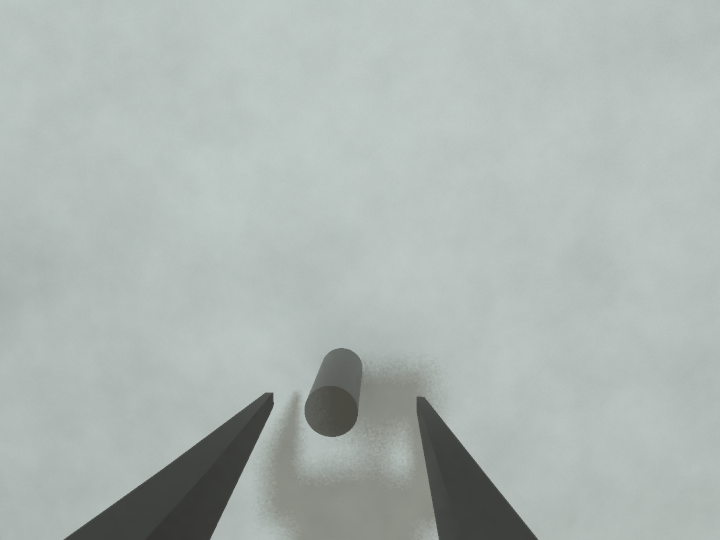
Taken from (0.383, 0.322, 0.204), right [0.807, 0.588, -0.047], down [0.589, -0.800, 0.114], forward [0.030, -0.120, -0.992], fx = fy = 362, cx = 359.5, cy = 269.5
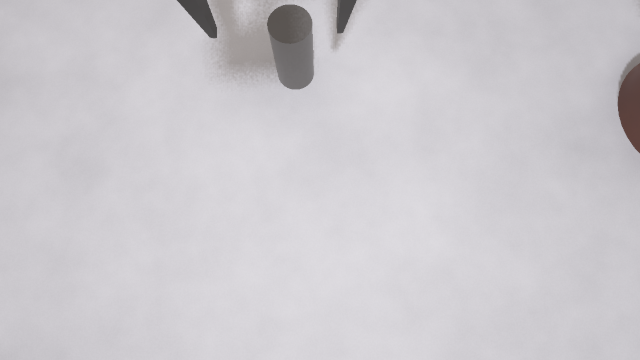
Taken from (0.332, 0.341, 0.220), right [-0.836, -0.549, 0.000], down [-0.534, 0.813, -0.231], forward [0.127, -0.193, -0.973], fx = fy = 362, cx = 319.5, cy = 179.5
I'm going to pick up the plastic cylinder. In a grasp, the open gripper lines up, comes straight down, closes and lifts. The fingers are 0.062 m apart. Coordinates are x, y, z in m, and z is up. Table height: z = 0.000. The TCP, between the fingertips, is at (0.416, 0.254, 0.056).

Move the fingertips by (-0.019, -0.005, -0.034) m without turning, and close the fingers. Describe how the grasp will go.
A finger catches its edge, and pushes it aside.

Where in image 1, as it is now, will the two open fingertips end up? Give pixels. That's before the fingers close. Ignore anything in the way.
(257, 355) and (373, 358)
